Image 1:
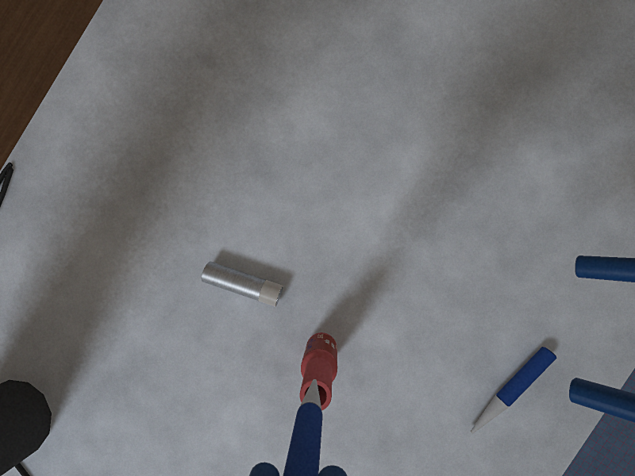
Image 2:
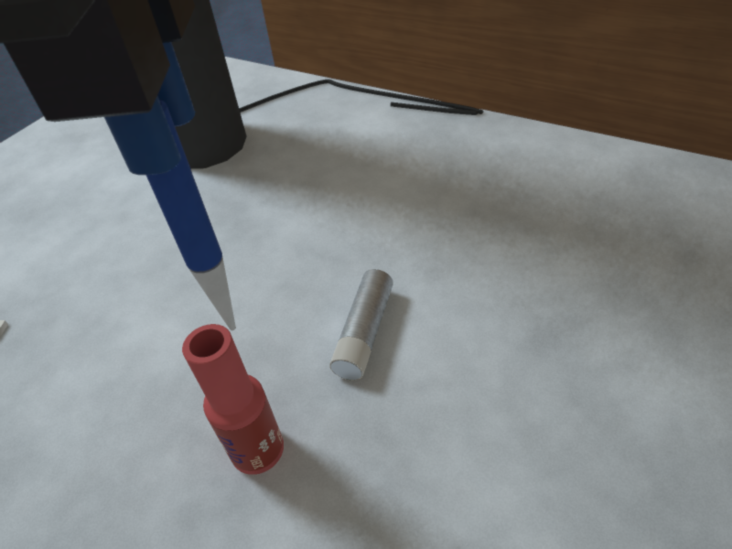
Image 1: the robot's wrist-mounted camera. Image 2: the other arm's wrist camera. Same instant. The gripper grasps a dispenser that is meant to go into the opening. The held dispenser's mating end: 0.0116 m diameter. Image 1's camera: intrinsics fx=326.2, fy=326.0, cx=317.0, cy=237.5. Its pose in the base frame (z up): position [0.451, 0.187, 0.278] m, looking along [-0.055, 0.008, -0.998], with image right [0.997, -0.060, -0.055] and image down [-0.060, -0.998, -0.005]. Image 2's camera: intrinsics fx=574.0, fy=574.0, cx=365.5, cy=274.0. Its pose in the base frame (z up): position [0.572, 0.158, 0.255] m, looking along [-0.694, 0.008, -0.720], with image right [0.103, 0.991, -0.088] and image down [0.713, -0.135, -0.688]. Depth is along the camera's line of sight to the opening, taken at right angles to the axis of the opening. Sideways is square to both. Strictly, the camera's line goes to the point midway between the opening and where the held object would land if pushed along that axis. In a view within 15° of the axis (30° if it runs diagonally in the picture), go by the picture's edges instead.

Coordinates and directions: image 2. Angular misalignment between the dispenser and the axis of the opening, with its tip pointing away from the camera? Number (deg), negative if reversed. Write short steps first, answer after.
If it were straight, the dispenser would be seen about 42° from end-on
It's seen about 42° from end-on
Its tail end leans 42 - 42 = 0°
Final answer: 0

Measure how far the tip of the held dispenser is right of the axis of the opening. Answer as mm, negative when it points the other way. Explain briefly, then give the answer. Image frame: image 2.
Tip at [232, 328], opening at [206, 342]
Gap along the axis ≈ 7.2 mm
Pushed straight in, it lands at [237, 340]
Its miss has a component of 29.5 px right
Scale that way ≈ 2.74 px/mm
Offset = 29.5 / 2.74 = 10.8 mm
Final answer: 10.8
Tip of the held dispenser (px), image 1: [314, 381]
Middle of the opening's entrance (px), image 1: [315, 395]
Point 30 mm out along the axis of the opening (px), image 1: [311, 424]
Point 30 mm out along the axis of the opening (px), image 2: [181, 289]
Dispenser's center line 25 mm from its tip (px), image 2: [213, 282]
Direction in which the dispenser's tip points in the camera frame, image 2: [0.09, 0.69, 0.72]
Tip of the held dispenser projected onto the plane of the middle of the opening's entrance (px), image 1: [315, 375]

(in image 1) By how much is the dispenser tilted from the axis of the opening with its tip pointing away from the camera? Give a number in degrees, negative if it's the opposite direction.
0

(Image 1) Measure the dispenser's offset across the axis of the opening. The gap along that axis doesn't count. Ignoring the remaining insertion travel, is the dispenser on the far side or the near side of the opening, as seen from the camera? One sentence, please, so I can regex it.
It is on the near side.

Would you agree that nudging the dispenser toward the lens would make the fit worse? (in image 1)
Yes
